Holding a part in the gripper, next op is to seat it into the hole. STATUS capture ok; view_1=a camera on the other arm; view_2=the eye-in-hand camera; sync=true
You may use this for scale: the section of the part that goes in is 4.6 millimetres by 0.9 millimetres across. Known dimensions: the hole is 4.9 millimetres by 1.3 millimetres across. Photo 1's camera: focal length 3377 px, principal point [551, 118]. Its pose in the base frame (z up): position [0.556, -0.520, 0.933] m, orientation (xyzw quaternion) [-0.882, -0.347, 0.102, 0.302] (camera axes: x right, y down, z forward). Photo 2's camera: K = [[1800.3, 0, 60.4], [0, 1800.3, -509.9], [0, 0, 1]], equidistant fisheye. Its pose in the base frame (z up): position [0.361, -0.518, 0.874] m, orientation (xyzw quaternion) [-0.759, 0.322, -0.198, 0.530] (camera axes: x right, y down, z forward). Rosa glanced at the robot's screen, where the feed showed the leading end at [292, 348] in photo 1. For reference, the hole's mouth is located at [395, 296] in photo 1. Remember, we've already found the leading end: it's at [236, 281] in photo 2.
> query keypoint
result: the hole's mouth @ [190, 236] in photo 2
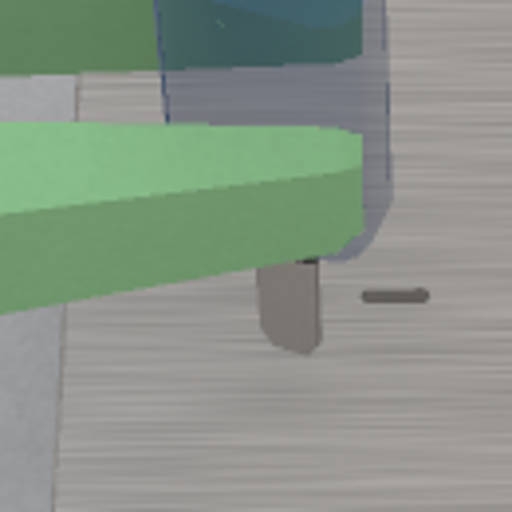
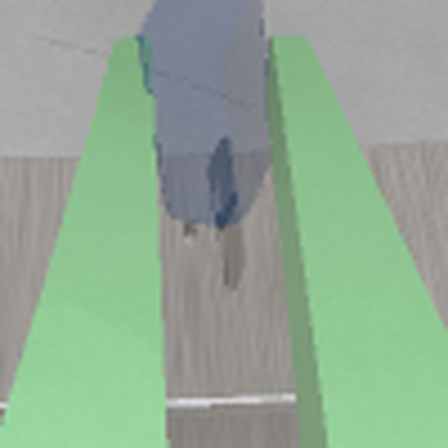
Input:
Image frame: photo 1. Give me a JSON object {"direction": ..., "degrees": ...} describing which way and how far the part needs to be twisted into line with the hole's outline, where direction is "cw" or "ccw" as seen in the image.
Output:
{"direction": "ccw", "degrees": 21}

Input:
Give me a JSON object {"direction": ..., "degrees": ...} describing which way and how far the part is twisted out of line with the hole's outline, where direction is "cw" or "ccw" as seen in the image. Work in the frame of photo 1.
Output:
{"direction": "cw", "degrees": 21}

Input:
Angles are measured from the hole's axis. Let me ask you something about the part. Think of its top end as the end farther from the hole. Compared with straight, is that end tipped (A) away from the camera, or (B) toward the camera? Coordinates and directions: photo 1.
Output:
A

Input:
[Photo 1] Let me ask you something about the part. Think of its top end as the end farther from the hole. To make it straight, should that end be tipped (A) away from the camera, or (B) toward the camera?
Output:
B

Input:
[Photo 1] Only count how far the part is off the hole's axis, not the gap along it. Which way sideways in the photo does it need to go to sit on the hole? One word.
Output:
right

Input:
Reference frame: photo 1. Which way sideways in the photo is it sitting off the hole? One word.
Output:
left

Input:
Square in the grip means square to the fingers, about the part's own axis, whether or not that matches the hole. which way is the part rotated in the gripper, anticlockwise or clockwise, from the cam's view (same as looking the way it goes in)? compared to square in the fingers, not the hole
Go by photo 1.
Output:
clockwise

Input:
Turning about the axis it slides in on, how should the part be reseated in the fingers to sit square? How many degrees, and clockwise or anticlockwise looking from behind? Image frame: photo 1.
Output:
21 degrees anticlockwise

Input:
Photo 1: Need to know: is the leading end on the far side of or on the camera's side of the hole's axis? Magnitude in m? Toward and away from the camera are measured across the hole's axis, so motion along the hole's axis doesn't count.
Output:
camera's side, 0.004 m

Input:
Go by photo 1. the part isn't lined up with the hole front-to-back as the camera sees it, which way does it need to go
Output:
back, away from the camera

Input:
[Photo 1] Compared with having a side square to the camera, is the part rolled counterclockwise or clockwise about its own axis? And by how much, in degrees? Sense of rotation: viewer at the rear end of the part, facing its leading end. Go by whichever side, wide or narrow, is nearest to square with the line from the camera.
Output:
clockwise, 25°
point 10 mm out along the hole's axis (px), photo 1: [394, 213]
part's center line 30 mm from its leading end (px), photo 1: [272, 45]
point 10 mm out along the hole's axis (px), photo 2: [190, 168]
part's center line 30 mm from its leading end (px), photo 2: [206, 65]
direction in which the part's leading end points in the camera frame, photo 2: [0.15, 0.92, 0.36]
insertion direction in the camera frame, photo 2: [0.04, 0.93, 0.36]
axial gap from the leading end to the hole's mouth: 0.000 m
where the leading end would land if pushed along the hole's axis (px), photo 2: [236, 283]
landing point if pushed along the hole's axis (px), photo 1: [292, 350]
